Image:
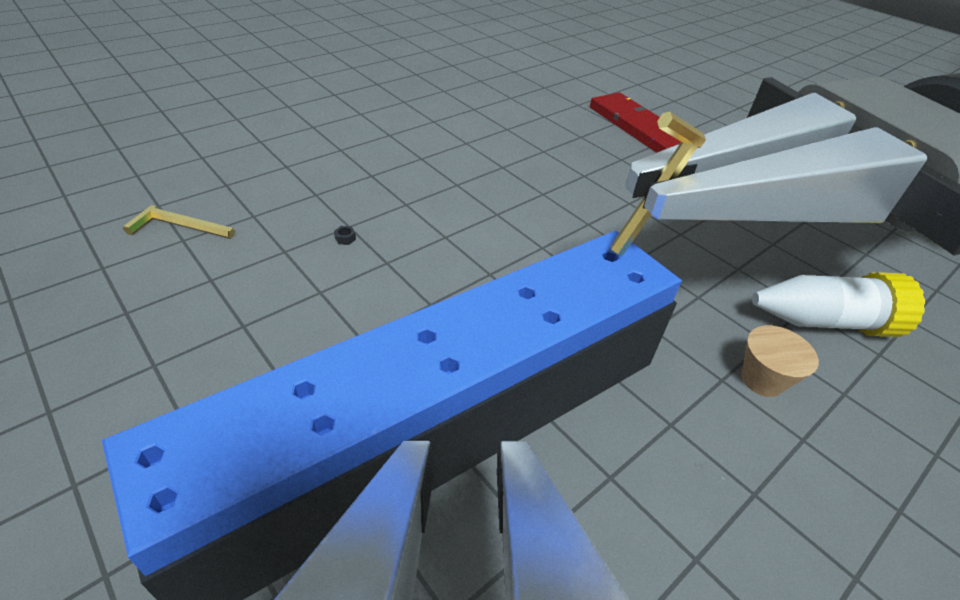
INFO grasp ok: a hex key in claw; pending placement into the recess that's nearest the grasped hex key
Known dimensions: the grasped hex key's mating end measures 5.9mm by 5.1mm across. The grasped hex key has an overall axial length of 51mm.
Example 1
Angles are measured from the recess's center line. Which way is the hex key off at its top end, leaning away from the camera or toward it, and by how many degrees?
Away from the camera, 25°
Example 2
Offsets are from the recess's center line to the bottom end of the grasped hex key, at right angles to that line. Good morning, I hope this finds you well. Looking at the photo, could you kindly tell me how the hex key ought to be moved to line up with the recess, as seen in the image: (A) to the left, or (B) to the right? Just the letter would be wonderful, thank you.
A
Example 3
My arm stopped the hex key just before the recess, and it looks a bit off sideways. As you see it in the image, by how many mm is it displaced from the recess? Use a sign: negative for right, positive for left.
-1.6 mm
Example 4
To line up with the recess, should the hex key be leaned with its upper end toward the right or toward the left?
Its upper end should be leaned toward the left.
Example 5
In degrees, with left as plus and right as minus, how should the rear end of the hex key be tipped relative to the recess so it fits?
+17°
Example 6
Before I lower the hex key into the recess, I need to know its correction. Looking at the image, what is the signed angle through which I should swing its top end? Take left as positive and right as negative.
17°
